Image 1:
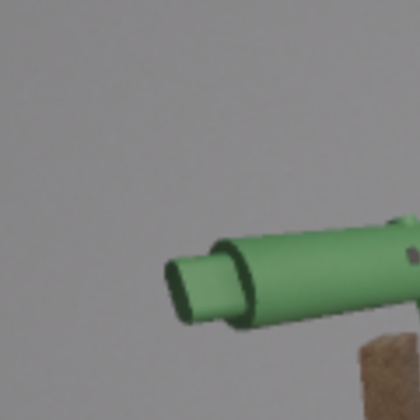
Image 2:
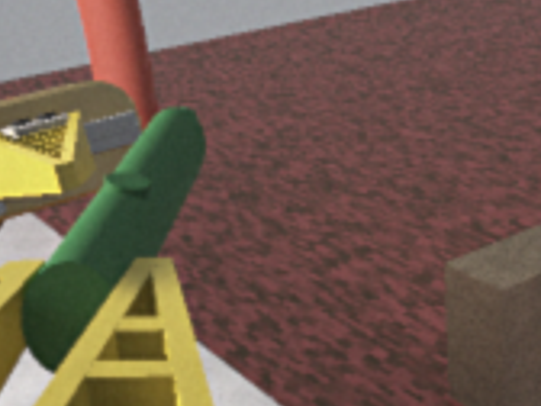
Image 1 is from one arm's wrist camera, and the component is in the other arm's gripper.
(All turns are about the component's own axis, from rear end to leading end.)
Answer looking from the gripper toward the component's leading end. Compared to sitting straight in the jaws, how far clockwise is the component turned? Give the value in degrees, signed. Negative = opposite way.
13
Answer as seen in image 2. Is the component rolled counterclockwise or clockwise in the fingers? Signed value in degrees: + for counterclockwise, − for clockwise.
-13
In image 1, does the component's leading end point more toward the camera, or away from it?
Toward
